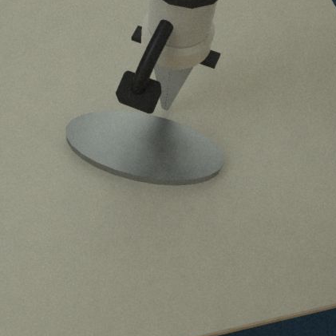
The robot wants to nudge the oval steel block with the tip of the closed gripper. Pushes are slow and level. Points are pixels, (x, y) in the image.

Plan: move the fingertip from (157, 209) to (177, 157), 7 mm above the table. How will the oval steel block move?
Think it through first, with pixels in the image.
In the image, it goes mostly up.
The center of mass is at (143, 147).
The push's line passes right of the center of mass.
Pushing up, right of the center of mass, turns it counterclockwise.
Answer: It slides, and turns counterclockwise by about 20° (seen from above).
